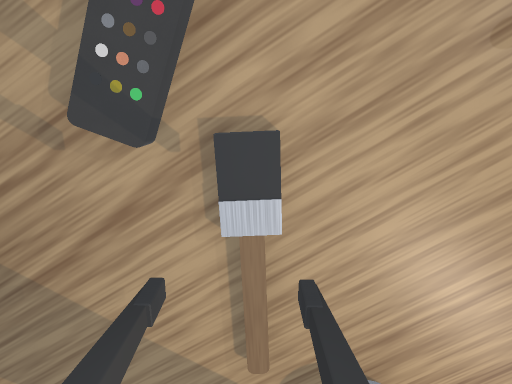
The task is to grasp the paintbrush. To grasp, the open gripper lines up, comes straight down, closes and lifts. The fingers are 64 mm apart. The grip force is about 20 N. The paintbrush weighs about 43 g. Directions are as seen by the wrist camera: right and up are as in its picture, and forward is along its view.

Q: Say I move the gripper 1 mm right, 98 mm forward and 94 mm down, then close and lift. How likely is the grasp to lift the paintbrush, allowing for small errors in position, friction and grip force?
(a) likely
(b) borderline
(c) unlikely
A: b
